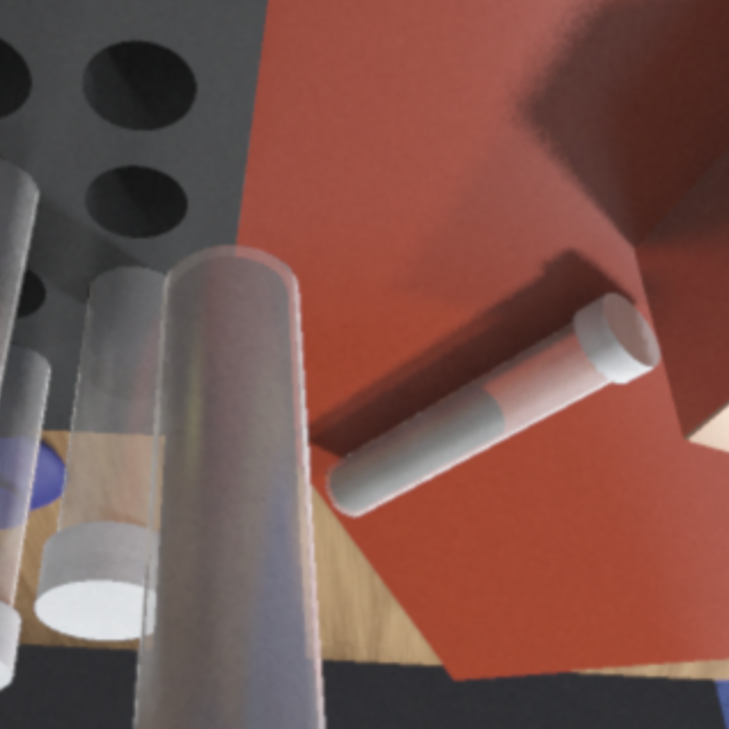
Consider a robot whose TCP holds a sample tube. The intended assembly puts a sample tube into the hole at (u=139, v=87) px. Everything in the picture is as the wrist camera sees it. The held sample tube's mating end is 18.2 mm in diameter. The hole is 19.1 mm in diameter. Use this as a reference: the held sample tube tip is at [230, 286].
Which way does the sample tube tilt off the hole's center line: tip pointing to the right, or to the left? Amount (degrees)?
0 deg

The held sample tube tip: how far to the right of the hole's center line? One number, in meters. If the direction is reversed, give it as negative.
0.015

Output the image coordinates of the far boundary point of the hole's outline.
[138, 130]

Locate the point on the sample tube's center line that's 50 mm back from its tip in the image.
[229, 671]

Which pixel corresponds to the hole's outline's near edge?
[140, 40]

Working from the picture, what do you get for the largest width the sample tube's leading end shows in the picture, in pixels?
120 px

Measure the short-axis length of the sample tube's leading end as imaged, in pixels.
78 px

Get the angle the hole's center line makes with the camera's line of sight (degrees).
39 deg

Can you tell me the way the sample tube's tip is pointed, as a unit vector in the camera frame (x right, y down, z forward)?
[0.00, -0.70, 0.72]

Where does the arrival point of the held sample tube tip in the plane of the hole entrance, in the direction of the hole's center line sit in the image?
[231, 88]

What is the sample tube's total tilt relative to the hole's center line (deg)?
0 deg

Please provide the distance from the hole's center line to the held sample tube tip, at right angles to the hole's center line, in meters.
0.015 m
